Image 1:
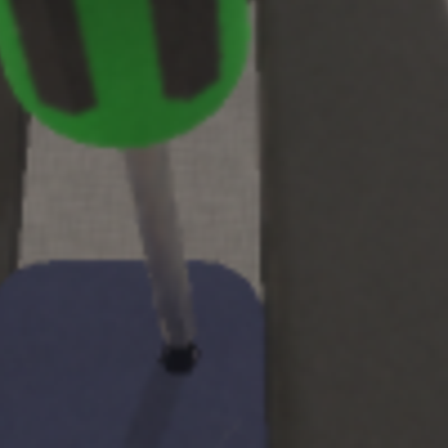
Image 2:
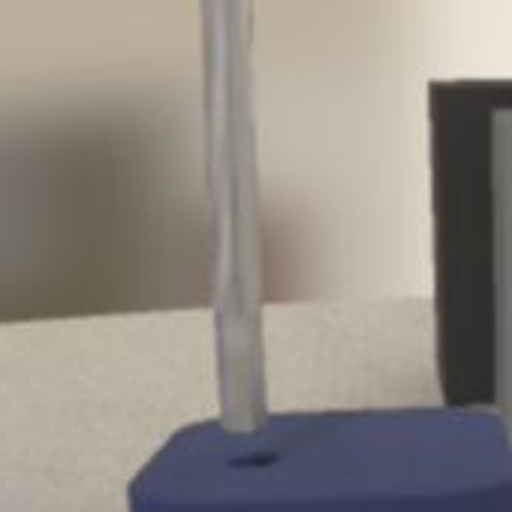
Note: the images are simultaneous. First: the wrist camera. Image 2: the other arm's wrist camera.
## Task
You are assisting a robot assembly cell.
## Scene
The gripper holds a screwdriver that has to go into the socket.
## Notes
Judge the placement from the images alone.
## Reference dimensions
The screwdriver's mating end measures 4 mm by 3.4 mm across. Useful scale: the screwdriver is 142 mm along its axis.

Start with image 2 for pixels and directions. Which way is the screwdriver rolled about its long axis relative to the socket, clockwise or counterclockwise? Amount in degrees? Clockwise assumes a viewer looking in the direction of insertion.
Can't tell exactly from this view: somewhere between 20 degrees clockwise and 10 degrees counterclockwise. I'd look again from closer, or from another side.
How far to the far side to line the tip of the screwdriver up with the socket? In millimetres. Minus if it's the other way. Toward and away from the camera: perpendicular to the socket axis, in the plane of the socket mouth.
+2
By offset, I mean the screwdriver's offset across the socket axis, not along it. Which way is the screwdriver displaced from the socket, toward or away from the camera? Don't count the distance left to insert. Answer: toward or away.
toward
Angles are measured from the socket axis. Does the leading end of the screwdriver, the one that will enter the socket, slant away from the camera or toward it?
away
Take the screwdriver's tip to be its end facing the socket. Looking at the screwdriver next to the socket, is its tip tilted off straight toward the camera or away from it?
Its tip is tilted off away from the camera.
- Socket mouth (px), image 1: (178, 356)
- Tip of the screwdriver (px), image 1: (179, 332)
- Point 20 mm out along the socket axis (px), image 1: (171, 309)
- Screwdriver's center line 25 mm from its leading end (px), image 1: (164, 255)
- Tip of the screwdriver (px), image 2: (244, 429)
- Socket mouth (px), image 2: (252, 459)
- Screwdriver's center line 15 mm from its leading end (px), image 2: (234, 246)
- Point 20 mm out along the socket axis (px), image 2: (236, 220)
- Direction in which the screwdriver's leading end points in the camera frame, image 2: [0.02, 0.95, 0.32]
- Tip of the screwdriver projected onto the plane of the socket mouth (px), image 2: (247, 466)
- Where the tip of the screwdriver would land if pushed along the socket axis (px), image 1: (180, 339)
